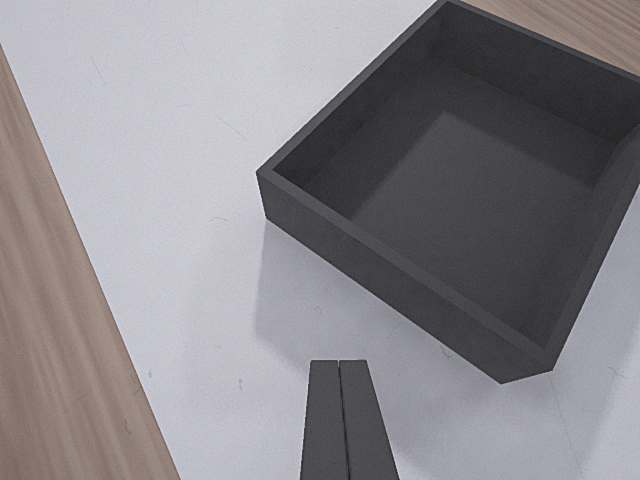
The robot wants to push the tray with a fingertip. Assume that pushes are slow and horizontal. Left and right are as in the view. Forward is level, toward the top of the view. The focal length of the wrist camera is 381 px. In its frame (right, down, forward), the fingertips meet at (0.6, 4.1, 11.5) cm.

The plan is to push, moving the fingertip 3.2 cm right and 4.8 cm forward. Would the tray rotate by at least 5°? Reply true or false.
false
